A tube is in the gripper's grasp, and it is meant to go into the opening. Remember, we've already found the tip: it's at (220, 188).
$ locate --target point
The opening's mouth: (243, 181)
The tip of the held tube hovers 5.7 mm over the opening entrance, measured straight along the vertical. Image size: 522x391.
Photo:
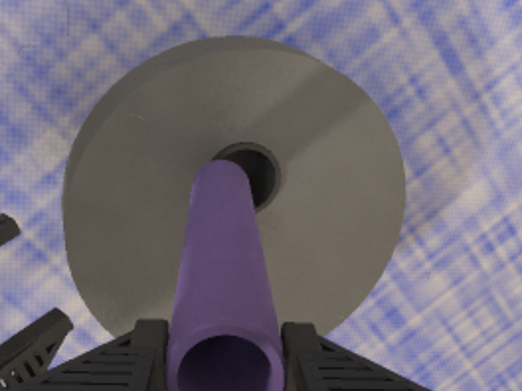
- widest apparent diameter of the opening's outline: 68 px
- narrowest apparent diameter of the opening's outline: 60 px
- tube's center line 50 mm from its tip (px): (222, 235)
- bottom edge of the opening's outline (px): (242, 211)
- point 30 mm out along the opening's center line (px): (272, 220)
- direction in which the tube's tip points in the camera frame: [0.02, -0.27, 0.96]
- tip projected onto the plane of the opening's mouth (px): (216, 181)

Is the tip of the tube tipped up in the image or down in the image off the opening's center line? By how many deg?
down, 9 degrees

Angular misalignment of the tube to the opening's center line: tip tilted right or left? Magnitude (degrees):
right, 13 degrees
